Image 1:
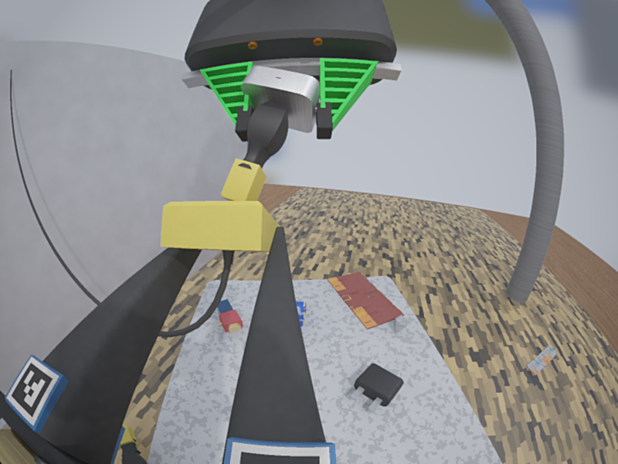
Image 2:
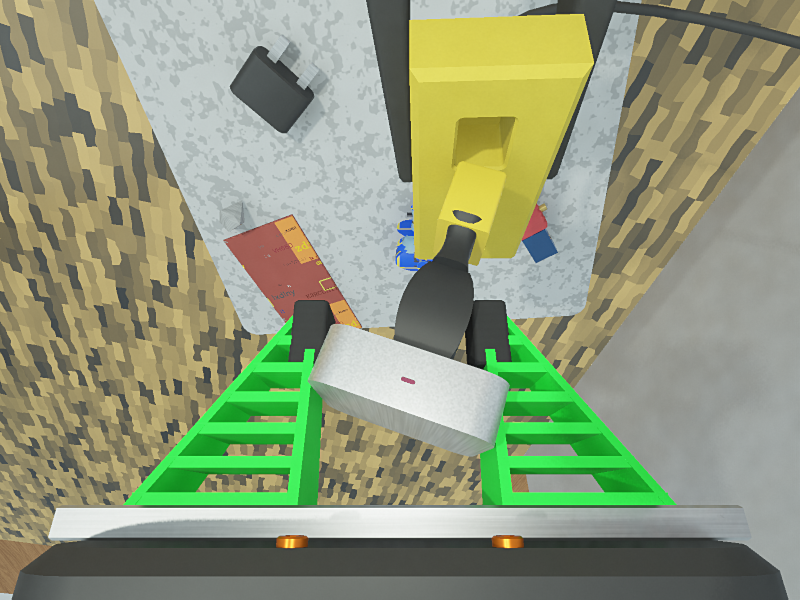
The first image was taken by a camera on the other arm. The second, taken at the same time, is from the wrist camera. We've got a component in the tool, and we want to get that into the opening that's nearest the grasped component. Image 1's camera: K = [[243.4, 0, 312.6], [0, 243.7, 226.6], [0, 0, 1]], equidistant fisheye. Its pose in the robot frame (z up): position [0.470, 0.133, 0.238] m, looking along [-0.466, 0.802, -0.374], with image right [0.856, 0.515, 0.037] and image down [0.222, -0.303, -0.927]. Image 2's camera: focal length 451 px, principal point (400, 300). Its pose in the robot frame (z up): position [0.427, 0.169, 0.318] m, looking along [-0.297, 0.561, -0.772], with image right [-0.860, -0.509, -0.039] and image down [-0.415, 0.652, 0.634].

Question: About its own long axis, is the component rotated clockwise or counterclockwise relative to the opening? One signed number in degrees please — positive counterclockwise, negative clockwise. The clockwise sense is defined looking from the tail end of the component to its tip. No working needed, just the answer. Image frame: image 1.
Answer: -2.5
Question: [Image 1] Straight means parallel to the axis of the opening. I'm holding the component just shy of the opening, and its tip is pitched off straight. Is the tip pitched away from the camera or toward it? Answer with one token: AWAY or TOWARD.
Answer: AWAY
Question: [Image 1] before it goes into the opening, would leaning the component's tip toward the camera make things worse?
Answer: no
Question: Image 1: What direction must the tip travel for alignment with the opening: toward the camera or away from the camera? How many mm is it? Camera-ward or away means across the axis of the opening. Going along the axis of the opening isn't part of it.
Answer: toward, 9 mm
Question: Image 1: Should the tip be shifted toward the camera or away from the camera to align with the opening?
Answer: toward
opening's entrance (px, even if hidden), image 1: (230, 211)
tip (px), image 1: (237, 203)
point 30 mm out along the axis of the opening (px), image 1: (236, 146)
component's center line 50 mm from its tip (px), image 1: (276, 114)
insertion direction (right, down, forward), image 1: [-0.01, 0.99, -0.11]
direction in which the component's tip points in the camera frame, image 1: [-0.33, 0.94, -0.10]
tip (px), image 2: (478, 186)
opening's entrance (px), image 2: (482, 146)
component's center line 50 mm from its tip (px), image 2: (420, 359)
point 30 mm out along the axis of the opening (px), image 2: (490, 251)
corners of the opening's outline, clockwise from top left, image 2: (459, 120), (516, 118), (503, 168), (453, 169)
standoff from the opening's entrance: 5 mm
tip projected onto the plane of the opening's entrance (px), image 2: (477, 170)
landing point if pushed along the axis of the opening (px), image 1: (236, 214)
